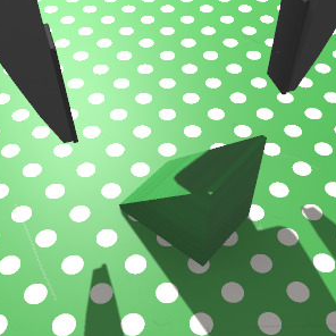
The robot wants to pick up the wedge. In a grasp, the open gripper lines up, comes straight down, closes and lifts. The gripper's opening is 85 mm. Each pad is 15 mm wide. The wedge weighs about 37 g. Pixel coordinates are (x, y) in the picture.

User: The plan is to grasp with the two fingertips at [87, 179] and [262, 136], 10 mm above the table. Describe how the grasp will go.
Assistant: It slips out of the fingers as they lift.
